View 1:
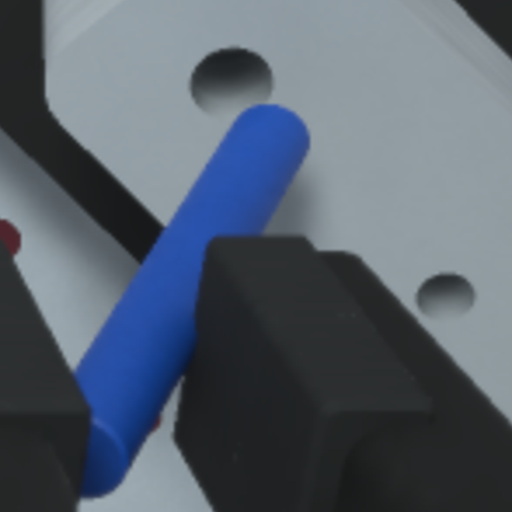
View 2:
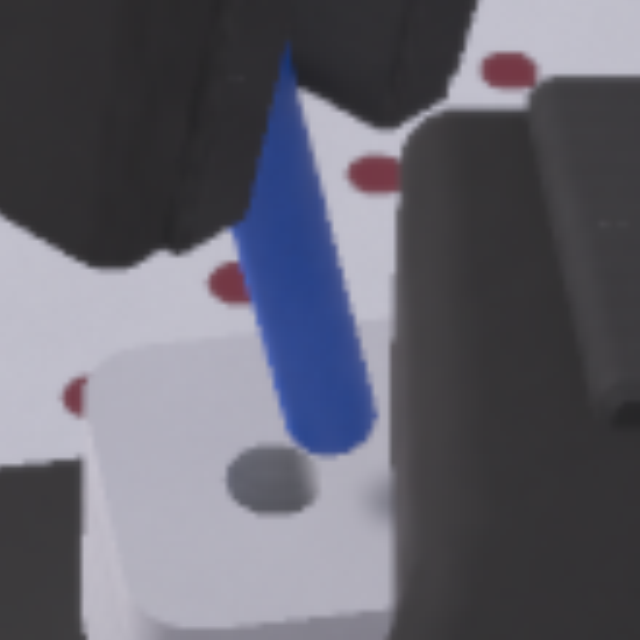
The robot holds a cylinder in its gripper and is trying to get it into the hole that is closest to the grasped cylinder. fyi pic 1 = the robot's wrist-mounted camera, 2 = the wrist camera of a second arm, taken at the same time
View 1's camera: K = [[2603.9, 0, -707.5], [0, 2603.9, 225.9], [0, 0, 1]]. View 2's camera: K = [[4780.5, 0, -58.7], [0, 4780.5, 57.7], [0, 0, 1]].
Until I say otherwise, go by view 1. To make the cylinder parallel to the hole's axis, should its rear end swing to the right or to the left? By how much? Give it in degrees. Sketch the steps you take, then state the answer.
Tip at (270, 138)
50 mm back along its center line: (109, 405)
If it were straight, that would be at (332, 453)
The difference has a component of 211.2 px to the left
At about 16.25 px/mm, that's 211.2 / 16.25 = 13.0 mm
Its rear end leans asin(13.0 / 50) = 15° that way, so its tip points to the right
=> 15 degrees right
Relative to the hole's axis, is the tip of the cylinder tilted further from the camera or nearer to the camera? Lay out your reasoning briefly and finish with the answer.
Tip at (270, 138)
50 mm back along its center line: (109, 405)
If it were straight, that would be at (332, 453)
The difference has a component of 62.2 px nearer to the camera
At about 13.46 px/mm, that's 62.2 / 13.46 = 4.6 mm
Its rear end leans asin(4.6 / 50) = 5° that way, so its tip points further from the camera
=> further
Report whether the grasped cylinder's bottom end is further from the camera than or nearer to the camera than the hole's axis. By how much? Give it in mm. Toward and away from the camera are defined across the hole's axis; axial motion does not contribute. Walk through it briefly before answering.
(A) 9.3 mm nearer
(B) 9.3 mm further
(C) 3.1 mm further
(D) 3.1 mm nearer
View 1: tip at (270, 138), hole at (231, 84)
View 2: tip at (331, 418), hole at (273, 480)
Let g be the gap along the axis, d the offset away from view 1's camera, and s the offset to the right in view 1
s ≈ 2.2 mm
In view 1 it looks 4.8 mm out along the axis: 0.39 g + 0.92 d - 0.01 s = 4.8
In view 2 it looks 4.3 mm out along the axis: 0.68 g - 0.22 d + 0.7 s = 4.3
Solving: g = 5.1 mm, d = 3.1 mm
=> C
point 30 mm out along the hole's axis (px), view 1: (259, 243)
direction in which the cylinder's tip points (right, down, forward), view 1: [0.50, -0.38, 0.78]
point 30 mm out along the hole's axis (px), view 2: (289, 156)
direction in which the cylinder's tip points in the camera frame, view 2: [0.20, 0.57, 0.80]
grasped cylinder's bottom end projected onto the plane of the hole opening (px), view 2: (328, 470)
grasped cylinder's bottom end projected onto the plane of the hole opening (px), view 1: (265, 113)
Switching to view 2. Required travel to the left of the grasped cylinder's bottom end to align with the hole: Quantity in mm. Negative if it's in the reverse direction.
3.6
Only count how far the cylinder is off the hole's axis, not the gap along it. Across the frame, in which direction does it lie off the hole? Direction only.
right
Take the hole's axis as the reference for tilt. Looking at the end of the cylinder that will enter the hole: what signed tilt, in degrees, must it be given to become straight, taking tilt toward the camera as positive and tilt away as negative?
13°
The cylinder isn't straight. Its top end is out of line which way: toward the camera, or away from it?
toward
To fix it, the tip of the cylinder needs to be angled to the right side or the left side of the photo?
It needs to be angled to the left side.
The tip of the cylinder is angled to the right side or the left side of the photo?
It is angled to the right side.
